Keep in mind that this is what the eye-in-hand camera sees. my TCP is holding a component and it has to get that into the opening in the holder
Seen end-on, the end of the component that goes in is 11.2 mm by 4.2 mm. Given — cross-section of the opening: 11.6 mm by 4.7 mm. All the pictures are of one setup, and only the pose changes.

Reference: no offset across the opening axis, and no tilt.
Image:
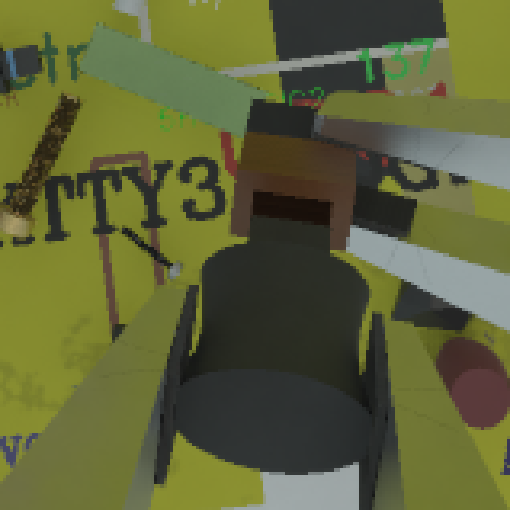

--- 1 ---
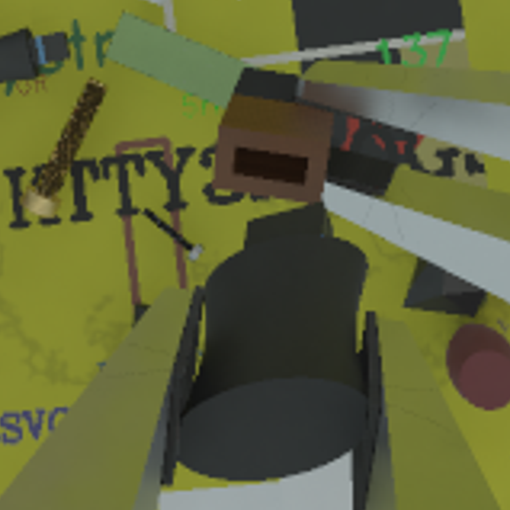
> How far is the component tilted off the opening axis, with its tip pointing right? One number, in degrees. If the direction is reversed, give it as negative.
-3
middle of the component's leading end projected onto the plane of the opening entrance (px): (300, 169)
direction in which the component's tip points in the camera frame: [0.09, -0.30, 0.95]

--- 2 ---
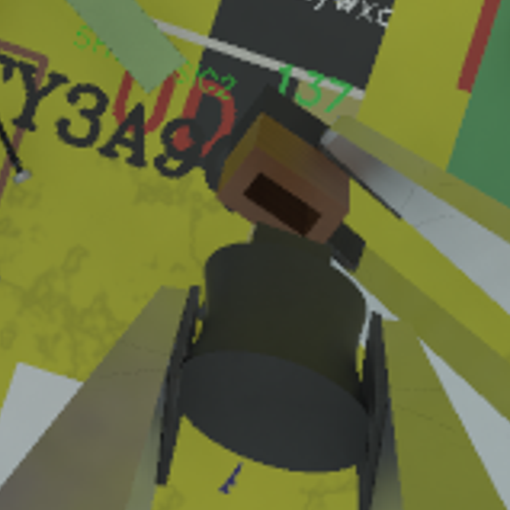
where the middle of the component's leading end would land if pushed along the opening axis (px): (293, 209)
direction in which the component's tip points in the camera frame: [0.09, -0.17, 0.98]
